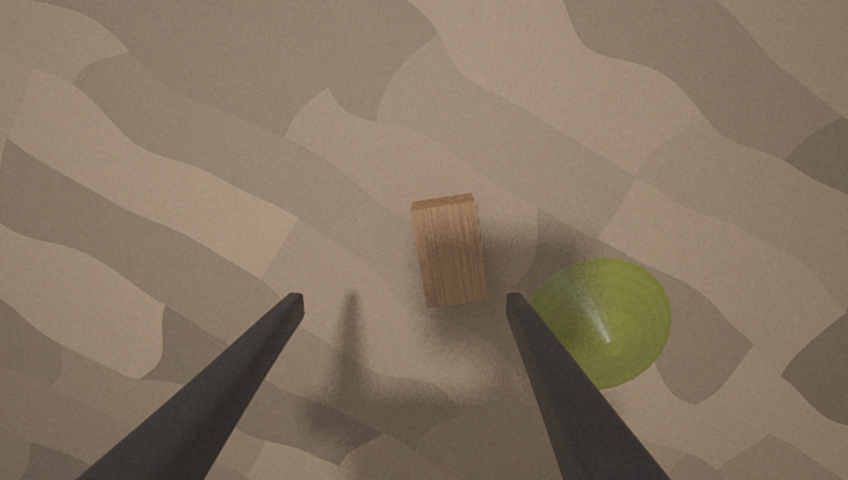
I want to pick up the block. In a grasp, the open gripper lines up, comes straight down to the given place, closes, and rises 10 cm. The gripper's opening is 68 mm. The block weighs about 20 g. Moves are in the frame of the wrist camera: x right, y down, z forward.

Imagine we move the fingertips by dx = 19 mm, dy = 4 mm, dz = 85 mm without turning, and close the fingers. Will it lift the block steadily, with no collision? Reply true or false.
true

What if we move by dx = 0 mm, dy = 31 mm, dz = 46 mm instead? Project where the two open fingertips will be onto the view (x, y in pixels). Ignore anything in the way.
(332, 360) and (486, 360)

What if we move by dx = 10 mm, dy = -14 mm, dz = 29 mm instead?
(348, 258) and (518, 258)

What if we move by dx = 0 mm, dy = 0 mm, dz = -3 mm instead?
(301, 305) and (508, 305)

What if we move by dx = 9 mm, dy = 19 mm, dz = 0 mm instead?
(330, 361) and (533, 362)

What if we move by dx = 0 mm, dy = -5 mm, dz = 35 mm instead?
(326, 279) and (490, 279)

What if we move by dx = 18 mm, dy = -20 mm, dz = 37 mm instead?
(370, 243) and (533, 243)

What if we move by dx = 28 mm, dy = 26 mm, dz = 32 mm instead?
(392, 356) and (559, 356)

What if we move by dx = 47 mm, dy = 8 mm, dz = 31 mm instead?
(439, 313) and (607, 313)
